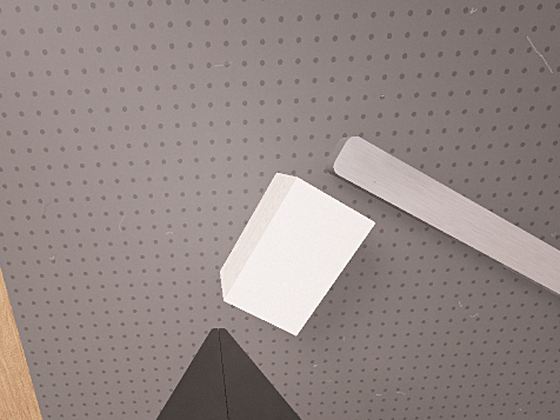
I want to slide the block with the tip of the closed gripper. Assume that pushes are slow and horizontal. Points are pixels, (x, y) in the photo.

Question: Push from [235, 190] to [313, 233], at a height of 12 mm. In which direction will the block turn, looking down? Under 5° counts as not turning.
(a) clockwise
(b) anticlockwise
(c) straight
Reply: a

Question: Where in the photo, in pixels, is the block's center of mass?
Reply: [286, 250]

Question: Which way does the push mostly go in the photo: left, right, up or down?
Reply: right
